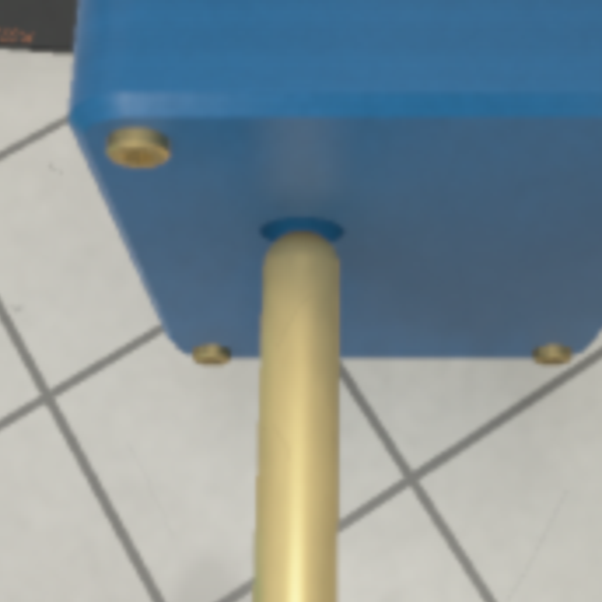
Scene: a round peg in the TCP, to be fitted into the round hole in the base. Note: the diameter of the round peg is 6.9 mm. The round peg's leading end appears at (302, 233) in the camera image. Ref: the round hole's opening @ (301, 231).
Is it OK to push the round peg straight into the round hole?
Yes. It's lined up and straight, so slide it straight in.
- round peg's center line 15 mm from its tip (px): (299, 397)
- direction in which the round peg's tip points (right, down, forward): [0.01, -0.91, 0.41]
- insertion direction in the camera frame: [0.00, -0.91, 0.41]
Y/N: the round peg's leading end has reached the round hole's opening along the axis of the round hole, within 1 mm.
yes
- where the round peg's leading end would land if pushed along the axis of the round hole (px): (302, 231)
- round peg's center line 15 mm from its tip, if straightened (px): (300, 397)
